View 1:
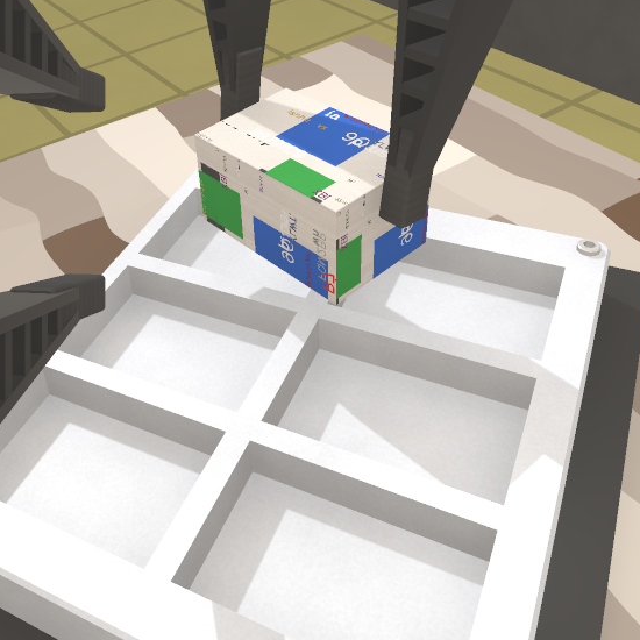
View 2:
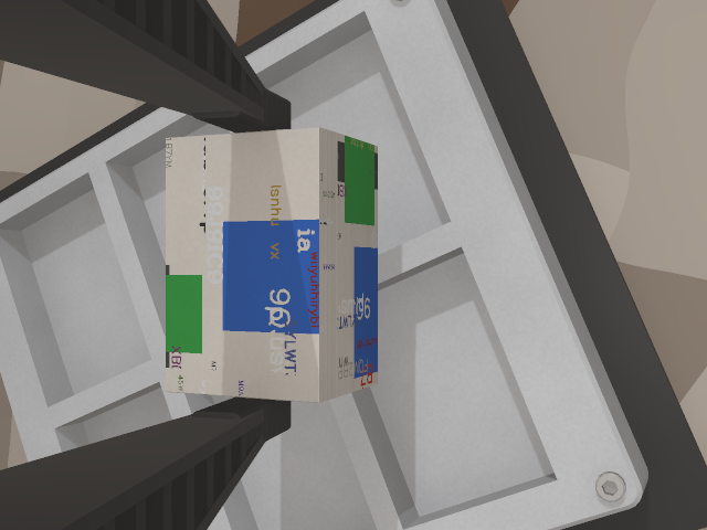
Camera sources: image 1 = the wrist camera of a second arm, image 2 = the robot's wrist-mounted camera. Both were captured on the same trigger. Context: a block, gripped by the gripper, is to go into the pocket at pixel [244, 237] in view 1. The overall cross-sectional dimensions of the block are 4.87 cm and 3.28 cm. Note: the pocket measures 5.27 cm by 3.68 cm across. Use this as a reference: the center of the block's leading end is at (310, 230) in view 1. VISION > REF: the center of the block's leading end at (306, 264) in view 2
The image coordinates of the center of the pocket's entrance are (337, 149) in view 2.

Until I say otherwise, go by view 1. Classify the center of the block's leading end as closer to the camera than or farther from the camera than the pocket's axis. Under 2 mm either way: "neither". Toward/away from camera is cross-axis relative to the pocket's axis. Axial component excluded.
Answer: closer
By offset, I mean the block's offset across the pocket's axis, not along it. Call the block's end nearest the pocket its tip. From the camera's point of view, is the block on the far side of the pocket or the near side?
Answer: The near side
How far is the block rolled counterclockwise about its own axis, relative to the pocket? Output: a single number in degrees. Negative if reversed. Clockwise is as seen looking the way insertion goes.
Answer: -23.0
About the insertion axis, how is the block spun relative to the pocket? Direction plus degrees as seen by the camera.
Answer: CW 23.0°
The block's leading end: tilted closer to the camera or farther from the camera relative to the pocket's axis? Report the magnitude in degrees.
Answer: farther, 0.8°
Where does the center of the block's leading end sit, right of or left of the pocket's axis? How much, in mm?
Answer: right, 18.2 mm
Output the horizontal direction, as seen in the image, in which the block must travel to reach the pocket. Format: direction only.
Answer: left
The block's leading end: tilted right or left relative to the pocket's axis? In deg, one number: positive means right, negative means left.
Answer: +0.1
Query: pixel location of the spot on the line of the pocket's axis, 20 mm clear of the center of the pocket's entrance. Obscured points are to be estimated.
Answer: (240, 181)
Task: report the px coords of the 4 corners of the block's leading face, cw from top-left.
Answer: (203, 219), (289, 170), (425, 242), (336, 305)
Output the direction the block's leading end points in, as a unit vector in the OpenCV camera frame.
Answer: [0.12, 0.81, 0.57]
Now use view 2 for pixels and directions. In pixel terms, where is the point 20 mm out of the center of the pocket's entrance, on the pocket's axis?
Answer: (298, 137)
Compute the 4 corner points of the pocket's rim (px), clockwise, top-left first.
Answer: (235, 85), (364, 10), (451, 221), (311, 285)
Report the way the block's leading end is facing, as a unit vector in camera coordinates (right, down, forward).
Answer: [0.40, 0.00, 0.91]
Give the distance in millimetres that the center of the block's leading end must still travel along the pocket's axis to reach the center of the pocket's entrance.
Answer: 16.4 mm
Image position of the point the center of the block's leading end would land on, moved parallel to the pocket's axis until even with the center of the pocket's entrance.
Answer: (338, 265)
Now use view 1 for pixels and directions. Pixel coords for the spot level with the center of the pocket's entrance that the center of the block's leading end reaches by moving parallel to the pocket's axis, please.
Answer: (311, 277)
